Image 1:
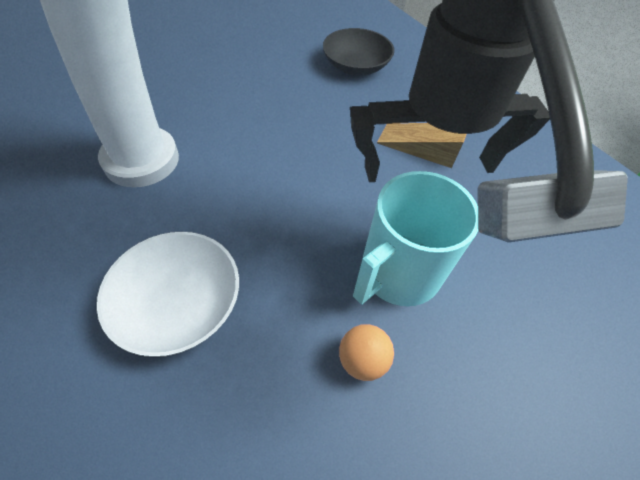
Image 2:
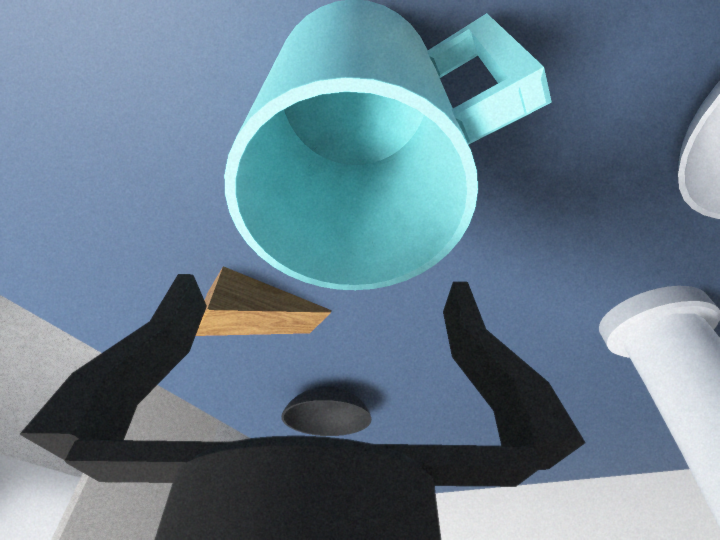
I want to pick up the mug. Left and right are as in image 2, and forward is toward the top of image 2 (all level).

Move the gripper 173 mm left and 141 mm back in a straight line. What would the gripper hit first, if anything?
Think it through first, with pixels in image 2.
Path of the gripper's tip: [325, 294] to [89, 425]
Height above the table: 112 mm to 112 mm
Nothing is in the way.
Answer: Nothing
